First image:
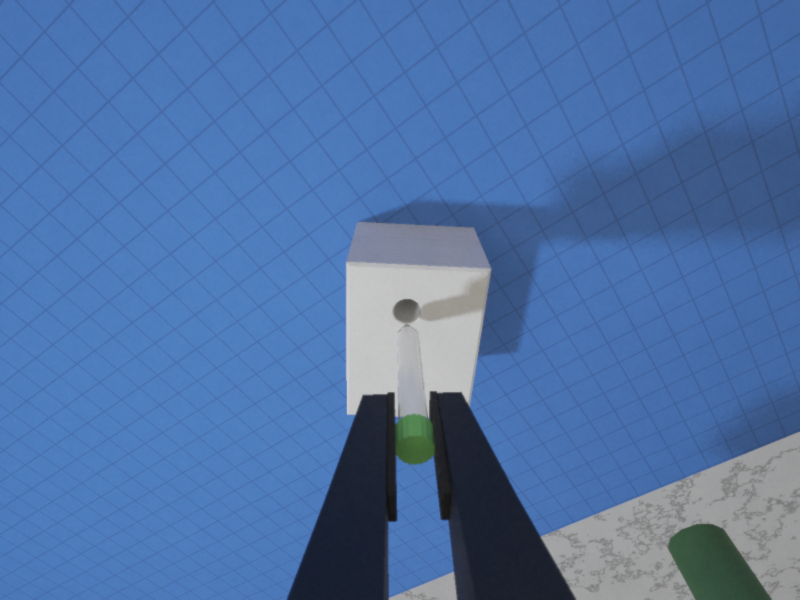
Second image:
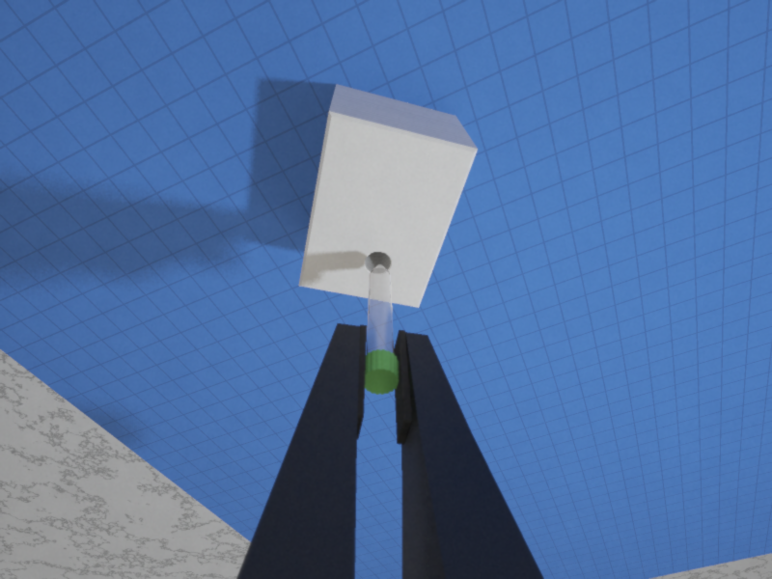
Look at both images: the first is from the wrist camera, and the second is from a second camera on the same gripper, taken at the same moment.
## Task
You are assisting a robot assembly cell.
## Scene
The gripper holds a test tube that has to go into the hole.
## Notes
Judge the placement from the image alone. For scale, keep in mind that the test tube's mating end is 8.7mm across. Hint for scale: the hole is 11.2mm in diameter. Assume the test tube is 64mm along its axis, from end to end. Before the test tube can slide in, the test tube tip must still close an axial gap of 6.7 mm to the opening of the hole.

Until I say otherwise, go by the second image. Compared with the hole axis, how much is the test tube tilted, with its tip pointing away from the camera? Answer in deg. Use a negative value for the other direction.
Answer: 0
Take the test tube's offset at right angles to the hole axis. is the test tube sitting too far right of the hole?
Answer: yes
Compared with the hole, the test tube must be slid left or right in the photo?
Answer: Left
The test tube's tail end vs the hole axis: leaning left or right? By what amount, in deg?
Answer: 1° left
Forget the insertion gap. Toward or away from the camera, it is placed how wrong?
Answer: Too much toward the camera
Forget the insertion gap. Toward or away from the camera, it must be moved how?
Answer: Away from the camera
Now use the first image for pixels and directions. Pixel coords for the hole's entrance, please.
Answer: (407, 311)
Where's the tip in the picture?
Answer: (406, 326)
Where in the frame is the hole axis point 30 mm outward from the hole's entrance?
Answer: (408, 354)
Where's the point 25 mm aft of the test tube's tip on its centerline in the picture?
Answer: (409, 363)
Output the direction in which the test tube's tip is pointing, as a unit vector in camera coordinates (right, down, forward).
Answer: [-0.02, -0.47, 0.88]
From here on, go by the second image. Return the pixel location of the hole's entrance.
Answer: (377, 263)
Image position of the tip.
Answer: (379, 266)
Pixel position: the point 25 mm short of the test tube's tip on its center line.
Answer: (380, 302)
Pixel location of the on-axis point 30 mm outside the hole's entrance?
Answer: (379, 305)
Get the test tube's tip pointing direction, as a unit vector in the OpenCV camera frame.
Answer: [-0.01, -0.57, 0.82]
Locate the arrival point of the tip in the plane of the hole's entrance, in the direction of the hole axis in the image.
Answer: (379, 258)
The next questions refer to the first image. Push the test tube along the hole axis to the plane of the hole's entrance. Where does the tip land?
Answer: (406, 317)
